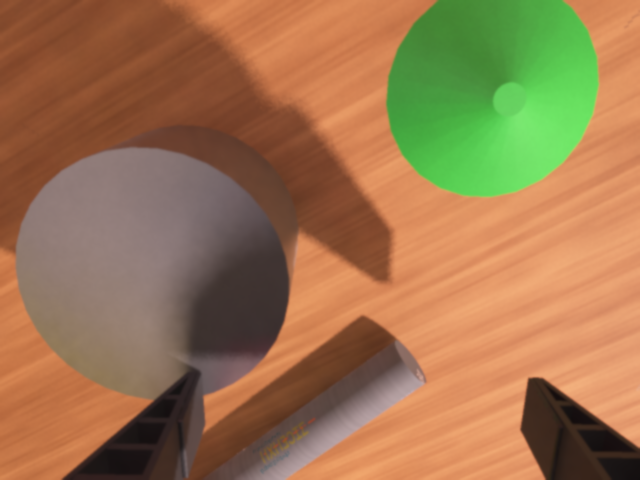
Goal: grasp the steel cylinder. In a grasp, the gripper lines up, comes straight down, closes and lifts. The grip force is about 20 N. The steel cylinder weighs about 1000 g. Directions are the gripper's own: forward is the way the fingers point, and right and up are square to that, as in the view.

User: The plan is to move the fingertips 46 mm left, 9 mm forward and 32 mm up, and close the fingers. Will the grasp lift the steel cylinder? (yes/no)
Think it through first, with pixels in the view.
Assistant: Open fingertips: (26, 268) and (346, 273)
Their height above the table: 31 mm
Way in: clear.
The fingers overlap it by 9 mm from their tips.
Width at the pads: 65 mm
Once gripped, the pads press on it head-on.
Weight: about 1000 g
Center of mass: (175, 255), 0 mm horizontally from the middle of where it's gripped
The pads can hold that.
Answer: yes
